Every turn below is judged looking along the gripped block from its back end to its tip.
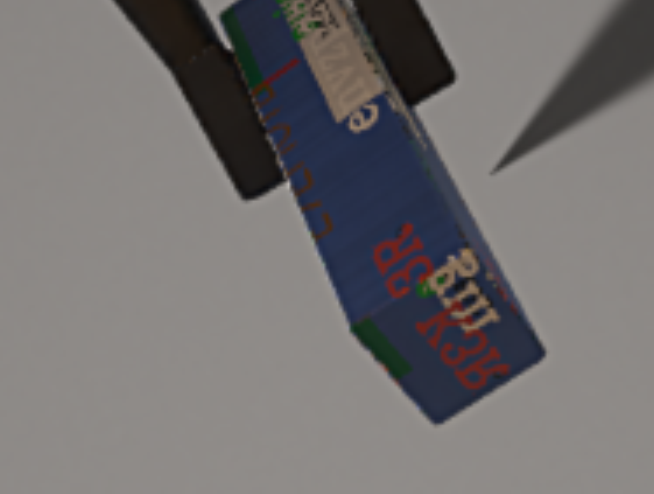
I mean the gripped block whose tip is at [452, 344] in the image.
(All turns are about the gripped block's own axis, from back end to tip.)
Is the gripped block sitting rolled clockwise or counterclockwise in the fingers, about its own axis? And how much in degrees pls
5.3° clockwise

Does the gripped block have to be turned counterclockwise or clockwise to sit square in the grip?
Counterclockwise
